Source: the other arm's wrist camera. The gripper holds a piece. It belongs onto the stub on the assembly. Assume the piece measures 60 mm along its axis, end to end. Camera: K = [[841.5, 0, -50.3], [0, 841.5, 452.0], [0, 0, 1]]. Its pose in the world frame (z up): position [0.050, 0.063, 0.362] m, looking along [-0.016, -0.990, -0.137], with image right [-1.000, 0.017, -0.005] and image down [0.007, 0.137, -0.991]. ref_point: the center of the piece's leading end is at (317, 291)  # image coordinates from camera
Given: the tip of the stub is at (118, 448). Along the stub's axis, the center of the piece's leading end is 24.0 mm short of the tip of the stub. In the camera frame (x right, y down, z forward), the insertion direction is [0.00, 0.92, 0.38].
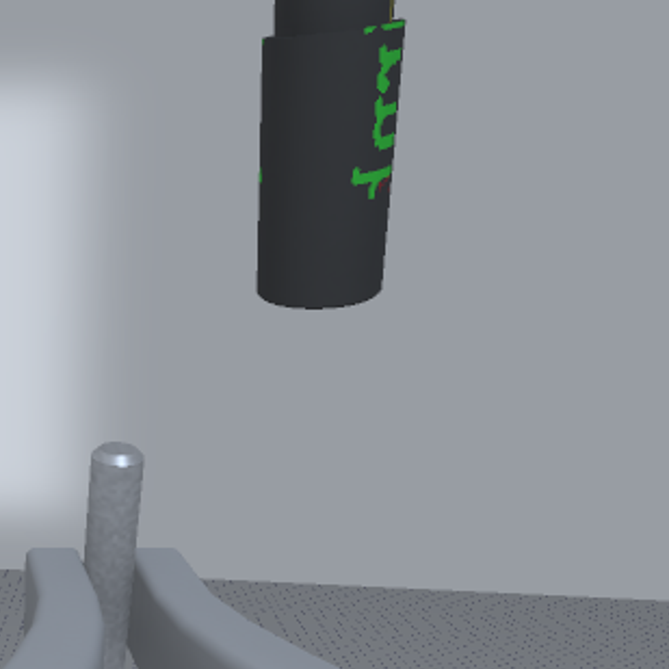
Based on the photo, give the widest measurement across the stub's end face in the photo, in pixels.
38
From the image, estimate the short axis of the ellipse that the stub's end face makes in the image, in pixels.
14
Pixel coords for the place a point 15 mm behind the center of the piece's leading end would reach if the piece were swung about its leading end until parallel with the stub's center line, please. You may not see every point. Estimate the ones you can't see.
(345, 122)
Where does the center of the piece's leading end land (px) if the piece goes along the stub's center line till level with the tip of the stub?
(279, 518)
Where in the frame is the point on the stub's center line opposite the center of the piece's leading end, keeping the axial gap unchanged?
(134, 257)
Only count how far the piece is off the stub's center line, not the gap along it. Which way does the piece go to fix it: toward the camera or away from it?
Away from the camera, 14.5 mm.
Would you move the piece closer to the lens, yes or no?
No
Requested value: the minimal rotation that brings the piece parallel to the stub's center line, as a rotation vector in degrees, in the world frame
[4, -8, 2]
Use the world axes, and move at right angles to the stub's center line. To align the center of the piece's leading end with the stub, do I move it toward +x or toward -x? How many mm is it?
13.1 mm +x
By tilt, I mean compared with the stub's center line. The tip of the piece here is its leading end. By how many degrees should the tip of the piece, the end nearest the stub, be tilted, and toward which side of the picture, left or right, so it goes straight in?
6° to the left
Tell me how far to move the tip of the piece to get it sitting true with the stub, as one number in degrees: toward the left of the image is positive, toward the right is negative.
6°
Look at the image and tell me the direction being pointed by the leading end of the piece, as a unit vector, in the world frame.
[-0.14, -0.31, -0.94]
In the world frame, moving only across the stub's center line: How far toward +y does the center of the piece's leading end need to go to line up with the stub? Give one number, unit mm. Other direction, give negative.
-19.1
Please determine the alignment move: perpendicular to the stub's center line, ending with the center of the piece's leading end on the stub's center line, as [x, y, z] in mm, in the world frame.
[13.1, -19.1, 5.0]
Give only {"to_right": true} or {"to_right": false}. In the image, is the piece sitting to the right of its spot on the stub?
{"to_right": true}
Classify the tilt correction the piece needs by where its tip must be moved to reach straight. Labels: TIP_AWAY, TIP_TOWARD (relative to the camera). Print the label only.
TIP_TOWARD
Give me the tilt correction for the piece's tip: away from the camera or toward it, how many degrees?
Toward the camera, 6°
